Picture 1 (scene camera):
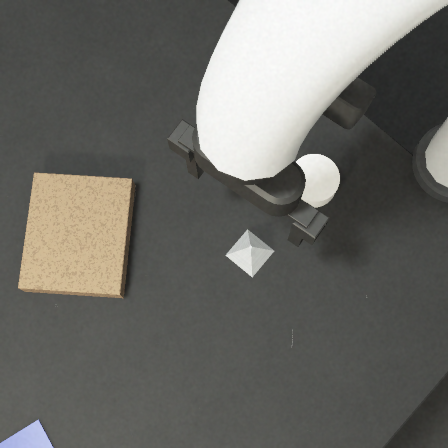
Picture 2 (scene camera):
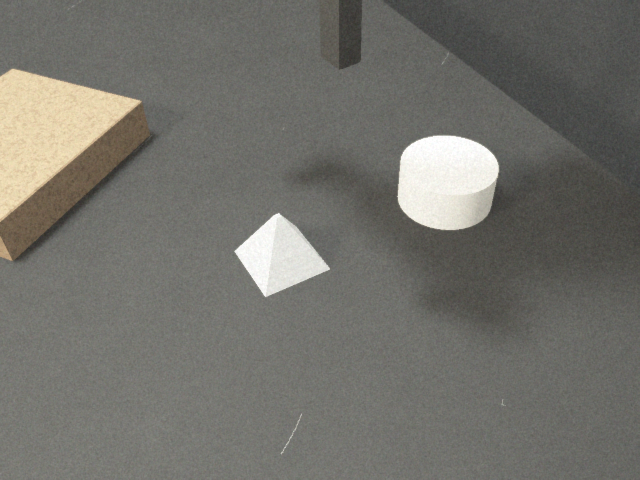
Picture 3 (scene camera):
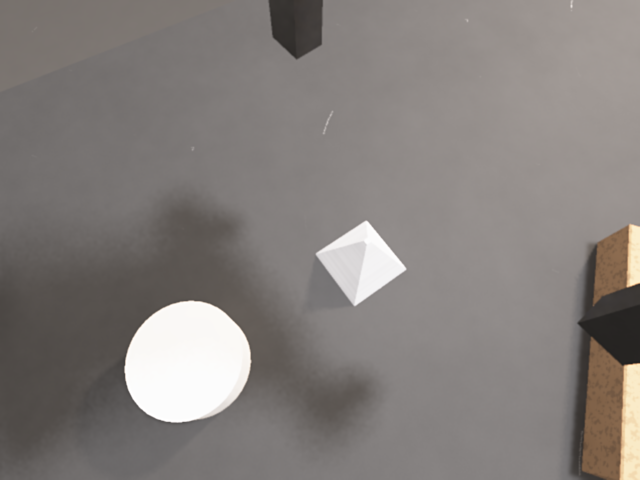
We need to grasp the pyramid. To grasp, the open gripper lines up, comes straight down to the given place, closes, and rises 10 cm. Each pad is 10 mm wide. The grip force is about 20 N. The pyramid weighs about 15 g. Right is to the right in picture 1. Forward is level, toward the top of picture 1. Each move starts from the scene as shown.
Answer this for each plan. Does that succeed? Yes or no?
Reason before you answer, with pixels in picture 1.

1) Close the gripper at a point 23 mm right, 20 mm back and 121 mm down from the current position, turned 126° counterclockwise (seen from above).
Open fingertips: (264, 208) and (265, 299)
Their height above the table: 11 mm
Way in: clear.
The fingers overlap it by 9 mm from their tips.
They meet a corner or a slope.
That's too steep for friction to hold.
Answer: No

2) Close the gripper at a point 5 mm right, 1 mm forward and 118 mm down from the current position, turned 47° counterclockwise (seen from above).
Open fingertips: (202, 242) and (292, 224)
Their height above the table: 14 mm
Way in: clear.
The fingers overlap it by 2 mm from their tips.
They meet a corner or a slope.
That's too steep for friction to hold.
Answer: No
